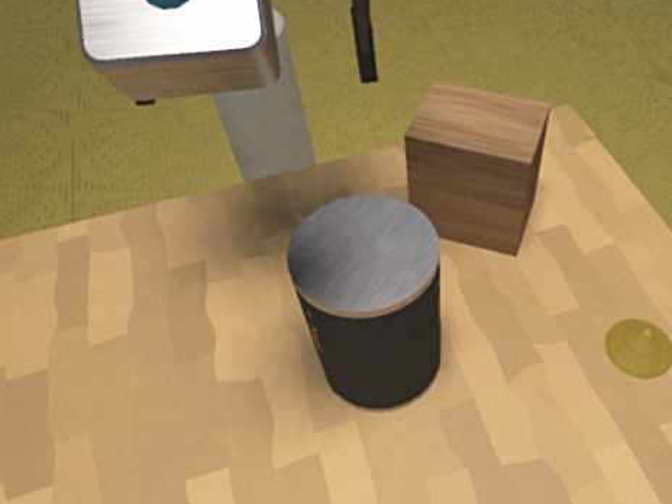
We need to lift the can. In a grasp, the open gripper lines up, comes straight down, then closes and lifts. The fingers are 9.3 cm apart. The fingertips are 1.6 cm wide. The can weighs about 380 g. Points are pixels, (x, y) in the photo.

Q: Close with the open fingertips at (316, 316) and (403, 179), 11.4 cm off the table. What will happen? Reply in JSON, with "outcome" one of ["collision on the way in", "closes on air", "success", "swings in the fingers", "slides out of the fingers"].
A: {"outcome": "closes on air"}
